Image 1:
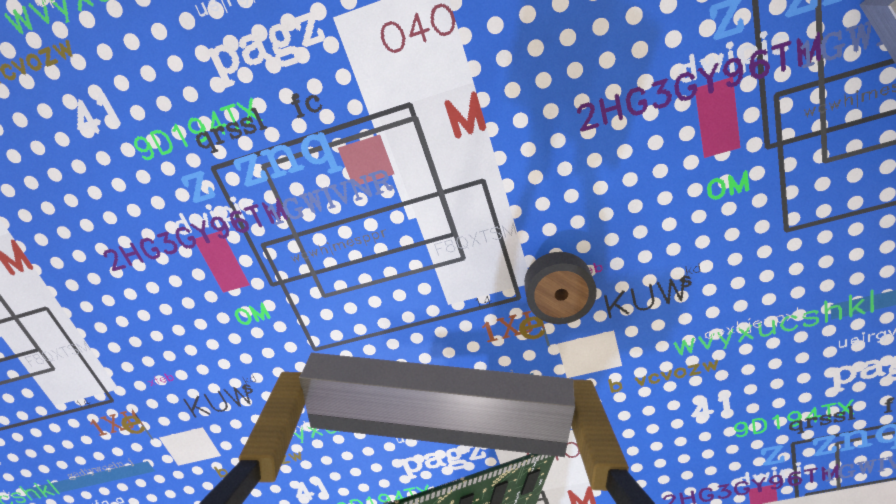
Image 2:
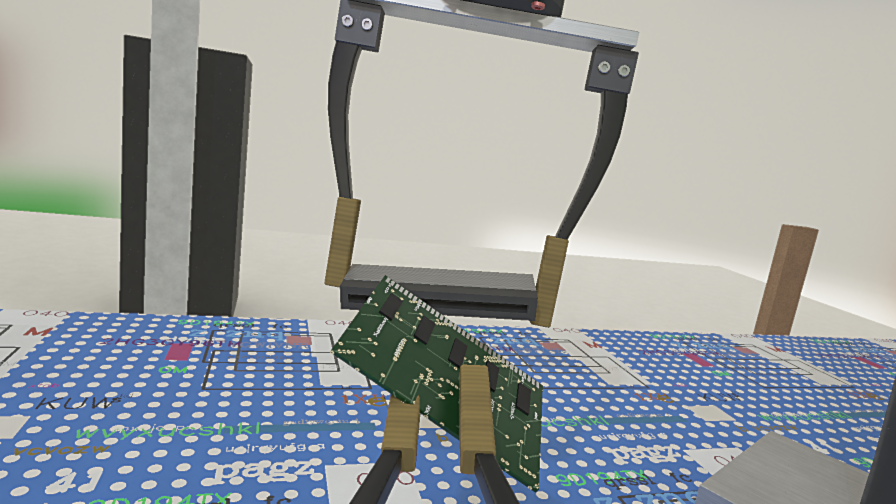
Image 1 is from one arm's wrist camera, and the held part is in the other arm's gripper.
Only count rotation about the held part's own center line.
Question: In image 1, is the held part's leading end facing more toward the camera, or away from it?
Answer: Toward
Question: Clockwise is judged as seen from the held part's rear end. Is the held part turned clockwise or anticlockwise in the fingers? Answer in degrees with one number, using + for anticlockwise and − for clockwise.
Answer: -32
